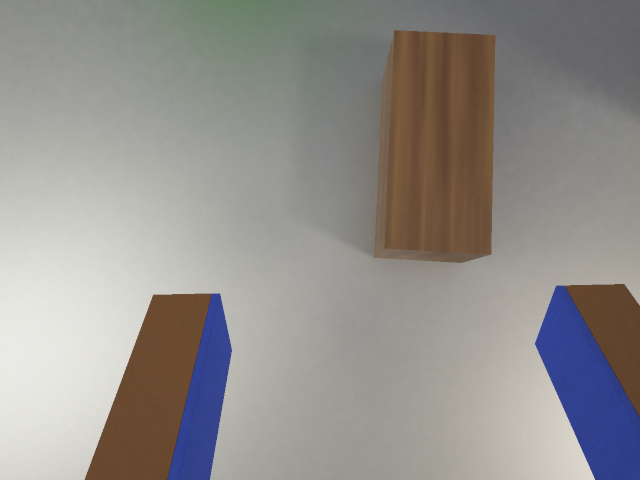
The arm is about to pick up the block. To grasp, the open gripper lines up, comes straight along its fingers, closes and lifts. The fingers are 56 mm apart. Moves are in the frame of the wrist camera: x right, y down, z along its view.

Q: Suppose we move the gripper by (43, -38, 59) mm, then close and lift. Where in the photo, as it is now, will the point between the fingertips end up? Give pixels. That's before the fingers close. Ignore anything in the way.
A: (503, 158)

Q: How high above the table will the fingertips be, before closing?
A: 12 mm

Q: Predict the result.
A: A finger hits the block on the way in.
